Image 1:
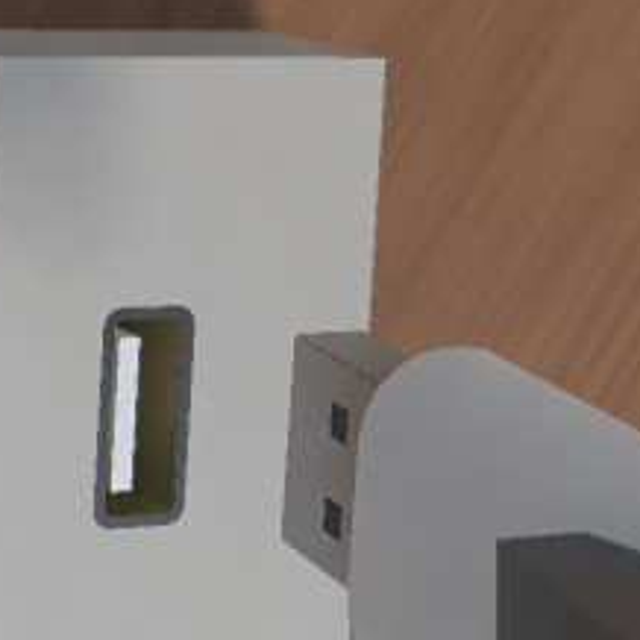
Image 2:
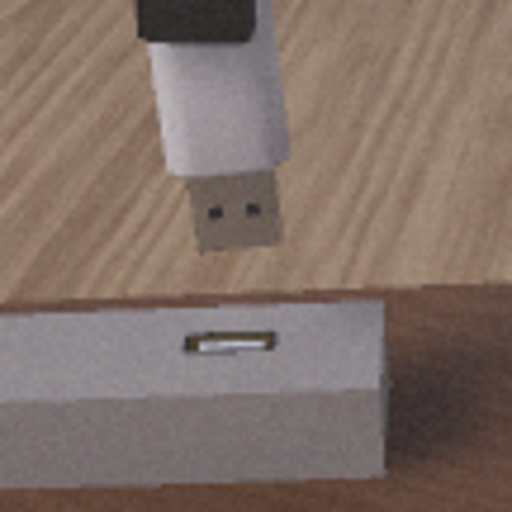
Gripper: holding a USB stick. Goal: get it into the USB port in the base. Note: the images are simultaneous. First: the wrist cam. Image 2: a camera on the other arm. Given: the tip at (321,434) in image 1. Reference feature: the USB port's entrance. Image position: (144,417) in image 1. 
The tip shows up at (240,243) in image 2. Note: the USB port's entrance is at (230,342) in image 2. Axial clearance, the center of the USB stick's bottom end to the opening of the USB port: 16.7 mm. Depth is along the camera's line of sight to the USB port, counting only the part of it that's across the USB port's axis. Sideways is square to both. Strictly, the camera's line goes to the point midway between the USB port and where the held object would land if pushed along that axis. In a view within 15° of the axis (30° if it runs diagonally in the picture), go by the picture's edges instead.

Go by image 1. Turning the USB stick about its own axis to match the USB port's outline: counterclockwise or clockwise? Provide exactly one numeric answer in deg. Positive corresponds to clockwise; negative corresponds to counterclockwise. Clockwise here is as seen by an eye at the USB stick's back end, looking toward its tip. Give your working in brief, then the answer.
Across its tip, its midline runs from (314,537) to (328,330)
Matched to the USB port, that would run from (312,538) to (331,330)
So it's rolled about 1° counterclockwise
Answer: 1
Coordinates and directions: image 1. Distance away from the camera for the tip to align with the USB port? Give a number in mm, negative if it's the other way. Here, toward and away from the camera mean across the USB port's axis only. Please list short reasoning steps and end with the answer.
Image 1: tip at (321,434), USB port at (144,417)
Image 2: tip at (240,243), USB port at (230,342)
Let g be the gap along the axis, d the offset away from image 1's camera, and s the offset downward in image 1
s ≈ -3.8 mm
In image 1 it looks 9.1 mm out along the axis: 0.53 g + 0.85 d + 0.02 s = 9.1
In image 2 it looks 13.7 mm out along the axis: 0.89 g - 0.37 d + 0.26 s = 13.7
Solving: g = 16.7 mm, d = 0.4 mm
Answer: -0.4
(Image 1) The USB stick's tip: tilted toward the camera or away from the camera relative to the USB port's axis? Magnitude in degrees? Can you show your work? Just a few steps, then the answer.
Tip at (321,434)
10 mm back along its center line: (414,495)
If it were straight, that would be at (424,484)
The difference has a component of 3.6 px toward the camera
At about 15.78 px/mm, that's 3.6 / 15.78 = 0.2 mm
Its back end leans asin(0.2 / 10) = 1° that way, so its tip points away from the camera
Answer: Away, 1 degree
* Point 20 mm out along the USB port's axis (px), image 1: (317,510)
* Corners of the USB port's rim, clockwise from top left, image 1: (115,320), (184,317), (172,512), (104,517)
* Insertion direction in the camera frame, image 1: [-0.36, -0.08, 0.93]
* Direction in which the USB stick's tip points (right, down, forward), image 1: [-0.31, -0.14, 0.94]
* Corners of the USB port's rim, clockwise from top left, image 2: (190,336), (273,333), (270,348), (187,351)
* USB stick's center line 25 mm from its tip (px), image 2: (217,74)
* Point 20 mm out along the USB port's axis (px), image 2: (217,216)
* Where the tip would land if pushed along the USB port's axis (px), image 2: (250,348)
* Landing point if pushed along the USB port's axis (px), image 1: (177,364)
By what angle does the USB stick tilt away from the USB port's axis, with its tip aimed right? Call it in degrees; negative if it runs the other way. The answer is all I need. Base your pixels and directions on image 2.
3
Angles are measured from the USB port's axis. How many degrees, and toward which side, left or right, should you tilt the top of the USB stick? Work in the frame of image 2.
3 degrees, right
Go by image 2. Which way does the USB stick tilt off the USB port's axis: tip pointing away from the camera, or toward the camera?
Toward
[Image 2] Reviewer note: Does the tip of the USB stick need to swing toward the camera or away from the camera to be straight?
The tip needs to swing 3° away from the camera.
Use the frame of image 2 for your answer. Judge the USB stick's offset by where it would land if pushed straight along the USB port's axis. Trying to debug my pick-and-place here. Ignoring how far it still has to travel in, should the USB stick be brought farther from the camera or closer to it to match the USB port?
Farther
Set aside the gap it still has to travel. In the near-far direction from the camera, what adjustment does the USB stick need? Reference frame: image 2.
Move it farther from the camera.
